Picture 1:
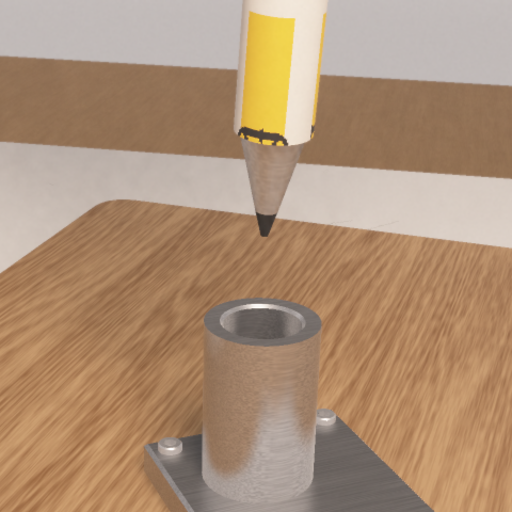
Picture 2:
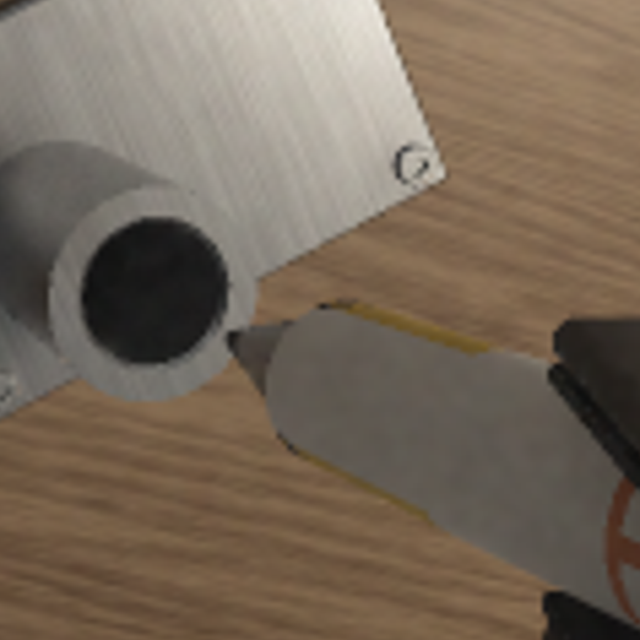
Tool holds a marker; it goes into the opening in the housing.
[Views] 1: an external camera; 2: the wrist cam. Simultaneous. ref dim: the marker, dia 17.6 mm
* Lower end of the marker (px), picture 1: (264, 235)
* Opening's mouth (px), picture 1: (262, 320)
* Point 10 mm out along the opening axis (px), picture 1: (264, 282)
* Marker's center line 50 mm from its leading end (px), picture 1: (283, 18)
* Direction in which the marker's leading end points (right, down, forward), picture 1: [-0.06, 0.87, 0.49]
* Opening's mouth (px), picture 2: (154, 294)
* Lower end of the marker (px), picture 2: (230, 338)
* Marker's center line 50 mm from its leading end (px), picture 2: (476, 439)
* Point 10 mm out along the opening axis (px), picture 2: (181, 312)
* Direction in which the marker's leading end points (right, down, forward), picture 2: [-0.36, -0.07, 0.93]
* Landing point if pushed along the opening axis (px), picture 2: (165, 296)
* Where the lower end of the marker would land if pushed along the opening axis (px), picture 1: (261, 323)
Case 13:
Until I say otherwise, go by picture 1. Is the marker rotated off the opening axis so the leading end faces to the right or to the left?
Left
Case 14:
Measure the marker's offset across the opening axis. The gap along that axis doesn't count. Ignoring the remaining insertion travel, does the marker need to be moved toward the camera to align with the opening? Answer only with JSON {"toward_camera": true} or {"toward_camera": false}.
{"toward_camera": false}
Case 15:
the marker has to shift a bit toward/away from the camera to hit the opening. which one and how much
away, 2 mm
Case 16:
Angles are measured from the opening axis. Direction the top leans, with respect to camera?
Toward the camera.
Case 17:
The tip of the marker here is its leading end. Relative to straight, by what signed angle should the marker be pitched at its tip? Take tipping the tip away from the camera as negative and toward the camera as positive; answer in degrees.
+5°
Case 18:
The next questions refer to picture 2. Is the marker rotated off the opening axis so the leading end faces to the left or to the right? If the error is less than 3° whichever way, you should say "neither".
Left
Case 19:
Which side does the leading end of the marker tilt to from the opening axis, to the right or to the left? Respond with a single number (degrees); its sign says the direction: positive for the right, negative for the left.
-5
